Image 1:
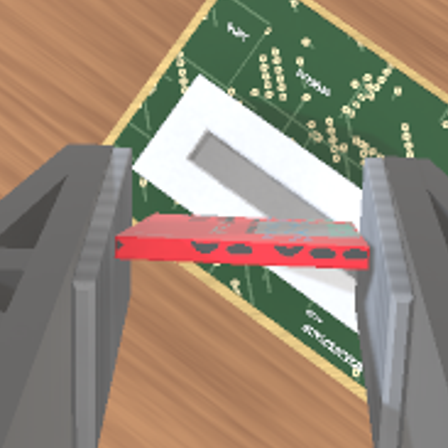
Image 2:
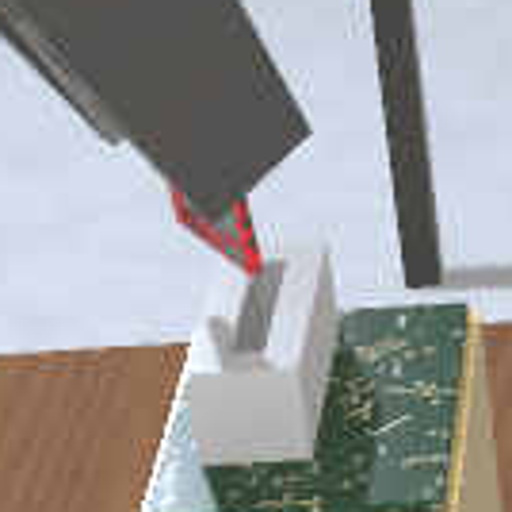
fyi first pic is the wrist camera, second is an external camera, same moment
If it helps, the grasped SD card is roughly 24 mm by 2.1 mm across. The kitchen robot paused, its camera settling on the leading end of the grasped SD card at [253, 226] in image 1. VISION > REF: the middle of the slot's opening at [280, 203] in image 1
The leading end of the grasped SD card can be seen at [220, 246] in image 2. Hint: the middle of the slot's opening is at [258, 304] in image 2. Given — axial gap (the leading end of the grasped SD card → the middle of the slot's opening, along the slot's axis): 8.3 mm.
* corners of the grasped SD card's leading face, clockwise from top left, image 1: [155, 213], [351, 221], [351, 239], [154, 230]
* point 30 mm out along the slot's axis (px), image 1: [290, 202]
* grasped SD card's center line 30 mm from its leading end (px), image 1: [242, 250]
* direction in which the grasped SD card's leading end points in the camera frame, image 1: [0.03, 0.14, 0.99]
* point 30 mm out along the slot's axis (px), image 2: [226, 98]
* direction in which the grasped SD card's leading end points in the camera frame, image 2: [0.19, 0.83, 0.52]
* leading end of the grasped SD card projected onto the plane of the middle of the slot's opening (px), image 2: [228, 301]
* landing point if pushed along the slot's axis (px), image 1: [252, 225]

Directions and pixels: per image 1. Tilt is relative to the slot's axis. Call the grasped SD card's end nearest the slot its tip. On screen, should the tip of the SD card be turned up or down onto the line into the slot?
down

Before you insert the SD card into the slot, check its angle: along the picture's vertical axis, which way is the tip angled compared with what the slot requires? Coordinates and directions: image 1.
Up

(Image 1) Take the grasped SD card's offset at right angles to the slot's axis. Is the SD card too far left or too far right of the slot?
left

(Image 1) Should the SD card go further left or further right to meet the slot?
right

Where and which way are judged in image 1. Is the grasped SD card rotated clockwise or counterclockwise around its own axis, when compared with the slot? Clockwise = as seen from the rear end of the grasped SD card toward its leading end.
counterclockwise

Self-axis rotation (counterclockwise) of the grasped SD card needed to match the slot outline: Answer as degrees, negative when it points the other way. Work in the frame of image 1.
-33

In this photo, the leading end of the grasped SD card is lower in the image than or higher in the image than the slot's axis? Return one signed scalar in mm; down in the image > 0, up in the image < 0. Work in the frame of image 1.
+2.7

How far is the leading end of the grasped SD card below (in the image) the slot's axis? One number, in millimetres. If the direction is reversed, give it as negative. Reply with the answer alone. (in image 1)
+2.7

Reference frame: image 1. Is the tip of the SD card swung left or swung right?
It's swung right.

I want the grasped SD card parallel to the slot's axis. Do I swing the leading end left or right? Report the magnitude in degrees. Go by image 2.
left, 4 deg
